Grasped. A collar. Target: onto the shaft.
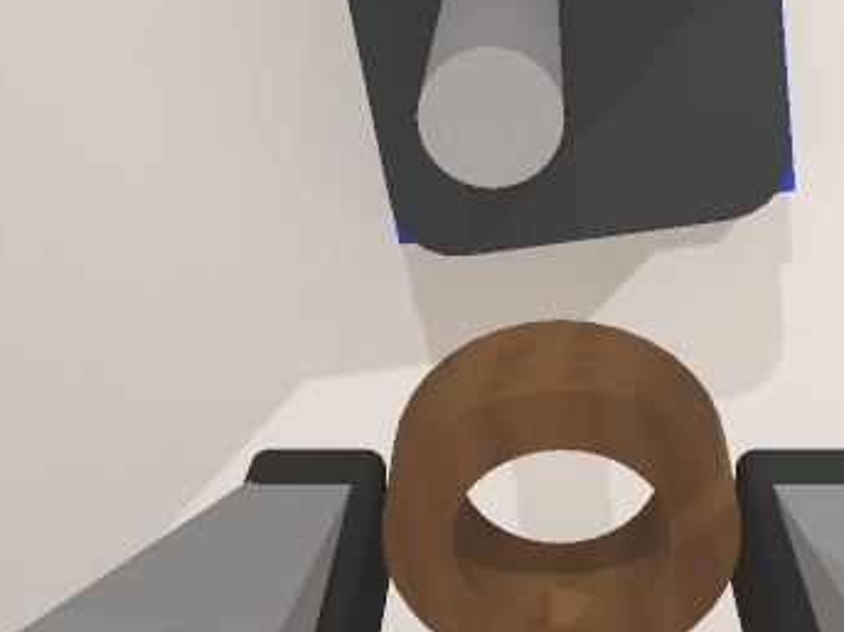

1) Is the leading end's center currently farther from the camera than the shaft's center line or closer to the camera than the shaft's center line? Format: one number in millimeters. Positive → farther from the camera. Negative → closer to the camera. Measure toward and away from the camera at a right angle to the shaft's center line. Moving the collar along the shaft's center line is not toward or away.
+14
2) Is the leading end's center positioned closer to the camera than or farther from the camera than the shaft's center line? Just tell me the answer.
Farther
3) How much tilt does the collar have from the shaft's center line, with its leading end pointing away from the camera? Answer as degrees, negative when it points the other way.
-3
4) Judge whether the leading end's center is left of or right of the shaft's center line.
Right
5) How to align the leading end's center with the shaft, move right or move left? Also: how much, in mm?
Left, 7 mm
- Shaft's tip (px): (490,119)
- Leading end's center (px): (559,462)
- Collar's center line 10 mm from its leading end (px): (561,538)
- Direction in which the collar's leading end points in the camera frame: [0.00, -0.51, 0.86]
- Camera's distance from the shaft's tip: 15.3 cm
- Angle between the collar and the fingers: 9°
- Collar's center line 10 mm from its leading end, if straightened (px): (561,532)
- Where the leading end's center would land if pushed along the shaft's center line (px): (553,246)
